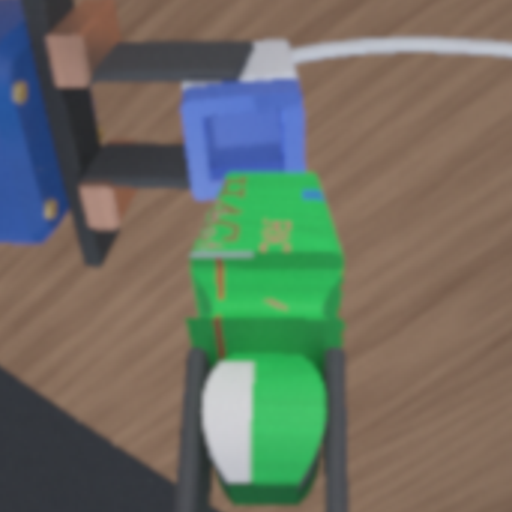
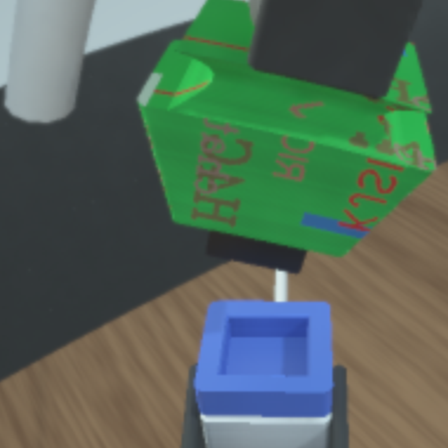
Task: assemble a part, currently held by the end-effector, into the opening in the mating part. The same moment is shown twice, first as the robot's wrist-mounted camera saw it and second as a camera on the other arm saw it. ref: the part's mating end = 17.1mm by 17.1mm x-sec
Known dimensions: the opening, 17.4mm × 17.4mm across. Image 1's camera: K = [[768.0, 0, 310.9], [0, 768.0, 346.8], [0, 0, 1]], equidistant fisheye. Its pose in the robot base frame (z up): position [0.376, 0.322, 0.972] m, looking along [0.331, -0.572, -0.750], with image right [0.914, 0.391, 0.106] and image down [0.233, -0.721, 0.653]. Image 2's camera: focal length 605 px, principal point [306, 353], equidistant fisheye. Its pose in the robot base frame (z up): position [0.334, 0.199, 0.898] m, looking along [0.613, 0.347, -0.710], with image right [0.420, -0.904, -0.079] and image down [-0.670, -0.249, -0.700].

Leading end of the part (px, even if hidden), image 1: [273, 199]
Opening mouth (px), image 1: [245, 147]
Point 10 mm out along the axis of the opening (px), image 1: [248, 170]
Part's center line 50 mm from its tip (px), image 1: [266, 423]
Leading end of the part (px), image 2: [257, 235]
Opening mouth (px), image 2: [266, 342]
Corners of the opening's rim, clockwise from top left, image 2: [228, 315], [308, 315], [308, 373], [220, 373]
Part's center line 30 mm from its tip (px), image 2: [294, 97]
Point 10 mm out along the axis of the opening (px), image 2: [264, 306]
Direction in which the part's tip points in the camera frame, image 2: [-0.25, 0.60, 0.76]
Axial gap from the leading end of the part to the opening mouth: 23.4 mm
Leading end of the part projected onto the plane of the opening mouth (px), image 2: [262, 327]
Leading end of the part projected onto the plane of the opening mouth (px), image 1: [265, 141]
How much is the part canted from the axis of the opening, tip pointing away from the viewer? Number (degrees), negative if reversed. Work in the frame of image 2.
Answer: +9
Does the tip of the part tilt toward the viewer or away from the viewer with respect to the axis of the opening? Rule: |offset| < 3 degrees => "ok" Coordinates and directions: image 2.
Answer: Away
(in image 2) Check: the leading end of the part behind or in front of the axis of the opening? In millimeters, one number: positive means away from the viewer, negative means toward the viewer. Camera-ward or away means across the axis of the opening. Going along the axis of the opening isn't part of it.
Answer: +4.7
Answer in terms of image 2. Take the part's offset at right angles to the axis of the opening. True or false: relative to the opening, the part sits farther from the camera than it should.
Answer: True
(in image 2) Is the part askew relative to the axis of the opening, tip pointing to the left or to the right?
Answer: Left
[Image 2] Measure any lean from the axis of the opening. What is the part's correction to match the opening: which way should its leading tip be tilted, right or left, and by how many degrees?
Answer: Right, 13 degrees
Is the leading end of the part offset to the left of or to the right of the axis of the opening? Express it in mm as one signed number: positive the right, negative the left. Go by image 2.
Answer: -0.7
